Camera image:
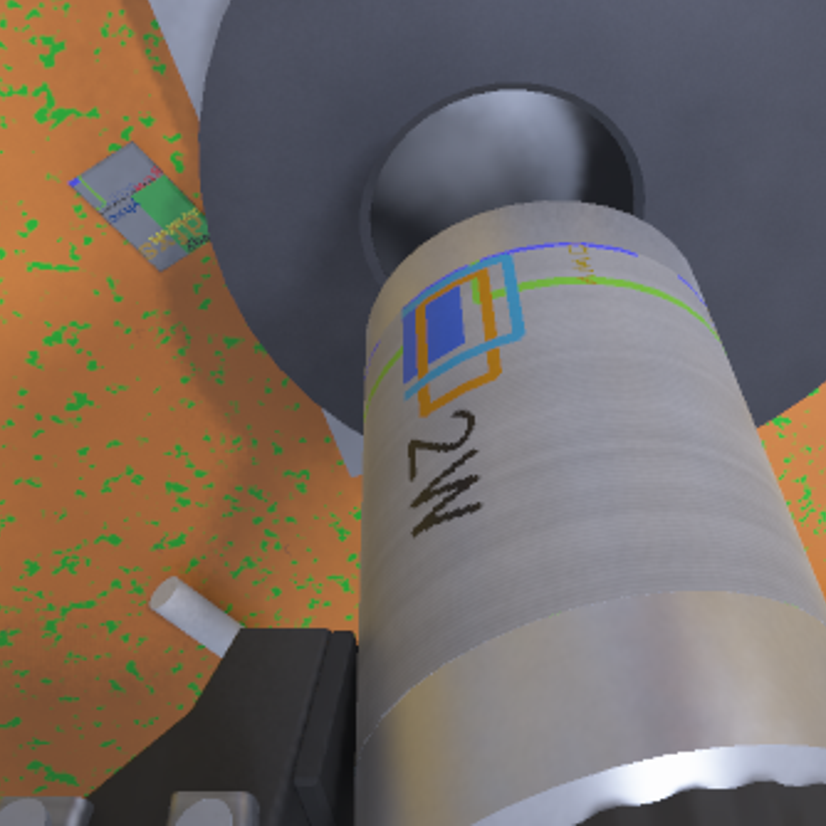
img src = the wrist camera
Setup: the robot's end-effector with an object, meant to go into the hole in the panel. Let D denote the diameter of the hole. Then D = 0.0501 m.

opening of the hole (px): (508, 217)
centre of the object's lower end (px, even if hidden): (537, 326)
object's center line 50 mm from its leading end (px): (597, 653)
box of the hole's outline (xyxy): [370, 92, 635, 331]
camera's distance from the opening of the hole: 18.3 cm
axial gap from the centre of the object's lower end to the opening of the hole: 41.8 mm
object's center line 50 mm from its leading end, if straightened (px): (625, 595)
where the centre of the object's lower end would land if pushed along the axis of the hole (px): (496, 203)
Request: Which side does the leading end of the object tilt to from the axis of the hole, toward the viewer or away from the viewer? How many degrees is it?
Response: toward, 9°
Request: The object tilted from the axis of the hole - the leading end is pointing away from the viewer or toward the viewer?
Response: toward
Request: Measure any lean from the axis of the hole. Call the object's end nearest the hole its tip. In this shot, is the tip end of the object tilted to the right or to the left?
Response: It's tilted to the right.
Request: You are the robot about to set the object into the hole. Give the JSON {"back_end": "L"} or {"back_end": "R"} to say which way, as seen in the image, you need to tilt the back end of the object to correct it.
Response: {"back_end": "R"}
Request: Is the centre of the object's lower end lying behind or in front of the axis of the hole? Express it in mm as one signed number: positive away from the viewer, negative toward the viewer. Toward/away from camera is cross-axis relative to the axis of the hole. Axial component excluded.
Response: -3.6
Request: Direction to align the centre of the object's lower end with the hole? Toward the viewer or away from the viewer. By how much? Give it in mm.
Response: away, 3.6 mm
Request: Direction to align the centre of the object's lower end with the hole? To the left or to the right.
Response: right
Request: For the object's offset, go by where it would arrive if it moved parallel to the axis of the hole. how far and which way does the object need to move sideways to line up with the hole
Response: 1.2 mm right
